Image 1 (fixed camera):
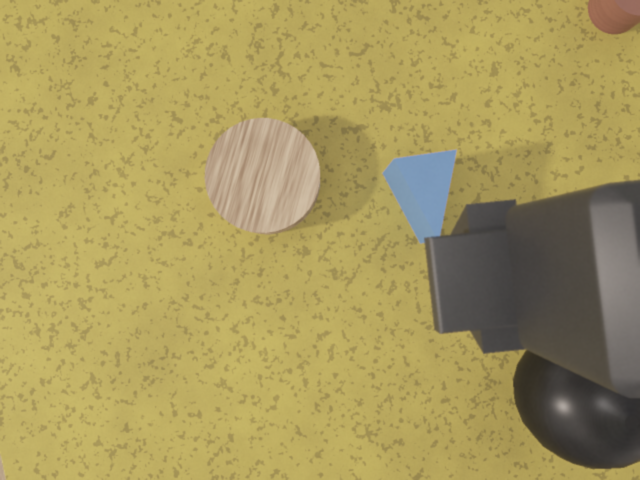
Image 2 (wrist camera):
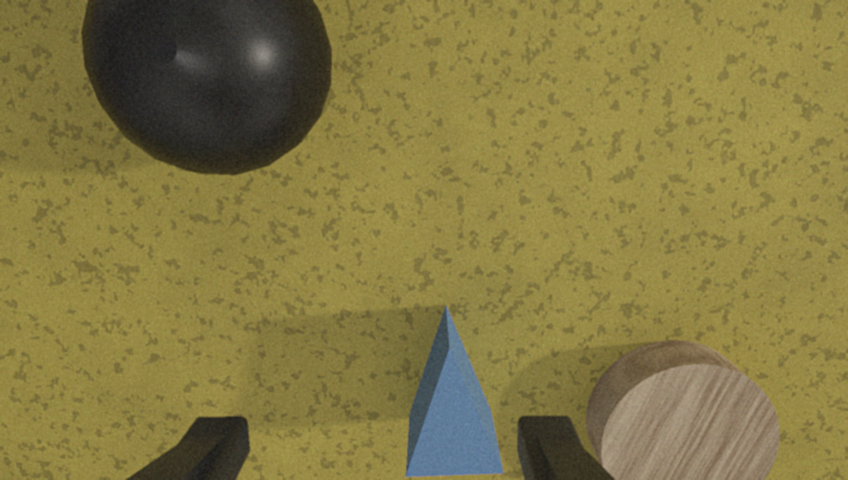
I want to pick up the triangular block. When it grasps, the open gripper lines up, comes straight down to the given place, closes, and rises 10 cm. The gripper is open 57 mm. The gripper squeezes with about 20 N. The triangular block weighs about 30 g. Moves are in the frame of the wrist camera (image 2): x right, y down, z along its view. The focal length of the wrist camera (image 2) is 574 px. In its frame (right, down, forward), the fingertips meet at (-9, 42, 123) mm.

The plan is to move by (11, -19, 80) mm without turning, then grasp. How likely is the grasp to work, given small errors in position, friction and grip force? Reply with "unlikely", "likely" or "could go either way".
unlikely
